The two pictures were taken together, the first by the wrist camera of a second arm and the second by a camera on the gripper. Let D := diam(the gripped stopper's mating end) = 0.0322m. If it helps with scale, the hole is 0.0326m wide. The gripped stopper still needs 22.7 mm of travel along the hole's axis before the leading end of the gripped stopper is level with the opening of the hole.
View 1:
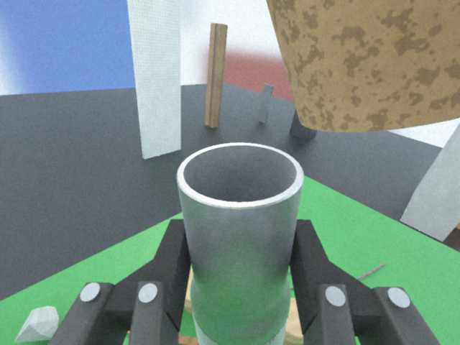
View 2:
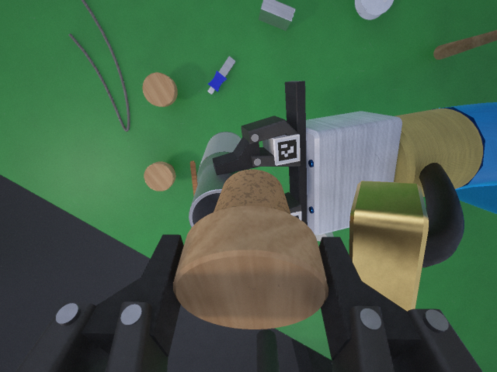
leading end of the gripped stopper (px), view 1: (383, 103)
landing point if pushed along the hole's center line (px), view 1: (350, 209)

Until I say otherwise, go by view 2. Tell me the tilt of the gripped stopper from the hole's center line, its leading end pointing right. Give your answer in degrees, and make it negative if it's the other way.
5

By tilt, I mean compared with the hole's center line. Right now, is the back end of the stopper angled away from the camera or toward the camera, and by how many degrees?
Away from the camera, 15 degrees

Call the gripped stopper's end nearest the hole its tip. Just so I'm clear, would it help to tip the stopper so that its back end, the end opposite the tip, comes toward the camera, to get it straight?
Yes
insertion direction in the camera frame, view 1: [0.03, 0.86, 0.51]
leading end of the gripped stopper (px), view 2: (252, 194)

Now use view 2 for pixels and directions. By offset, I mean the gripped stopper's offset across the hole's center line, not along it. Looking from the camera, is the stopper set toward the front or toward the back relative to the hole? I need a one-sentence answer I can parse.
It is set toward the front.

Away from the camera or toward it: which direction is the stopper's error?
Toward the camera.
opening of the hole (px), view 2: (221, 218)
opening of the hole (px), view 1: (239, 167)

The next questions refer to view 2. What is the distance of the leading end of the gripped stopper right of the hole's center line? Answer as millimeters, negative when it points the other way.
15.7

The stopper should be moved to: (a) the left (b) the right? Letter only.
a
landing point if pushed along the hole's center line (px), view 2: (249, 175)
